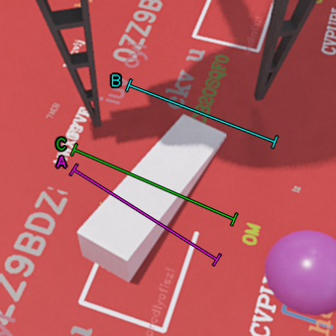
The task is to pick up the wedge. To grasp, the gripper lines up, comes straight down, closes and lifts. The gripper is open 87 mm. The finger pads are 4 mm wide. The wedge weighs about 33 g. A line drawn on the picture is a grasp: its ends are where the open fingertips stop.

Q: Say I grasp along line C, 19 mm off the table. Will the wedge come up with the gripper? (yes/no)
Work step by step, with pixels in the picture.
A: Open fingertips: [74, 149] and [234, 219]
Way in: clear.
Between the pads: nothing. They close 2 mm short of it.
Answer: no
